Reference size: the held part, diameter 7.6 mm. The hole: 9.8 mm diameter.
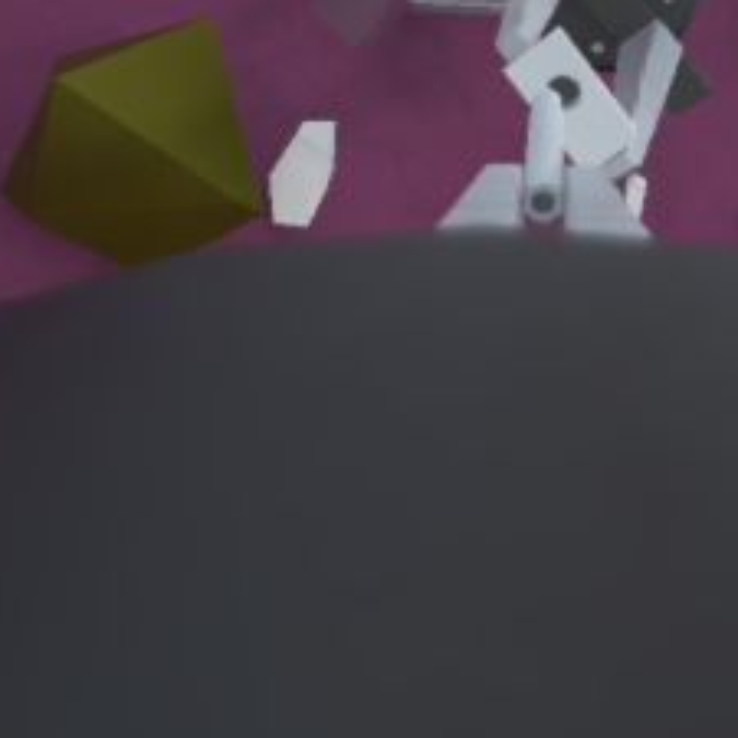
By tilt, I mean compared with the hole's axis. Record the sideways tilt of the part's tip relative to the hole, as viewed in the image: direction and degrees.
Left, 2°
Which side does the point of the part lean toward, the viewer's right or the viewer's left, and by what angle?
The viewer's left, 2°
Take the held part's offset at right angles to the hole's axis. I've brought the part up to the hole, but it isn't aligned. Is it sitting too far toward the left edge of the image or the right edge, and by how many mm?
The left edge, 4 mm
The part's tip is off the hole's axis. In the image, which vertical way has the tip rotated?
Up
